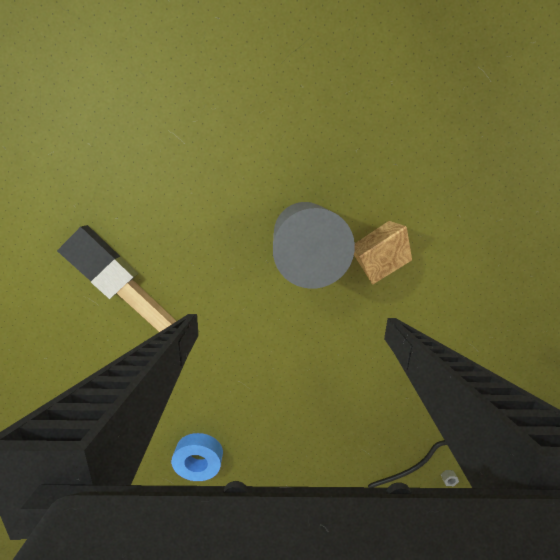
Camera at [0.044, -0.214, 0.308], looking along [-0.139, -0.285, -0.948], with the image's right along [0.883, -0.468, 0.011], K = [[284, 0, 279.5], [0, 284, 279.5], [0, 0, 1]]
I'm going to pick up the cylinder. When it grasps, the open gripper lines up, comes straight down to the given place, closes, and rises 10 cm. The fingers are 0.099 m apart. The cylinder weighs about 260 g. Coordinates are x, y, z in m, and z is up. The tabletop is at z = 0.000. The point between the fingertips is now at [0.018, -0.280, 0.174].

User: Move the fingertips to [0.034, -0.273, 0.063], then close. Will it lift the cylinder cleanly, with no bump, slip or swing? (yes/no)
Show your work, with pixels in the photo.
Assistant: Open fingertips: [241, 251] and [353, 254]
Their height above the table: 0.063 m
Way in: clear.
The fingers overlap it by 0.022 m from their tips.
Width at the pads: 0.065 m
Once gripped, the pads press on it about 5° from head-on.
Weight: about 260 g
Center of mass: [308, 240], 0.008 m horizontally from the middle of where it's gripped
The pads can hold that.
Answer: yes

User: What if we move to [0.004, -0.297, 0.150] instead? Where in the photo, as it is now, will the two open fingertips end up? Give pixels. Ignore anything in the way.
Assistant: [203, 336] and [360, 339]

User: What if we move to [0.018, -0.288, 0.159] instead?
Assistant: [211, 322] and [380, 326]
